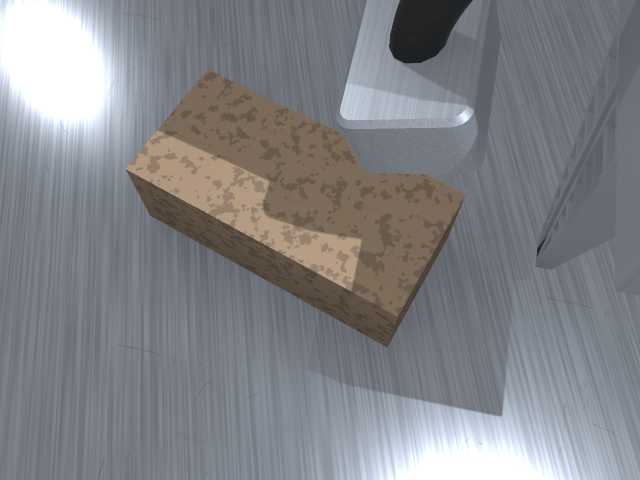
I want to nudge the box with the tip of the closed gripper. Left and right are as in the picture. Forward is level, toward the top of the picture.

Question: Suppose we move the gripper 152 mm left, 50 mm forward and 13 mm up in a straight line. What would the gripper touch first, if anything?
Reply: The box
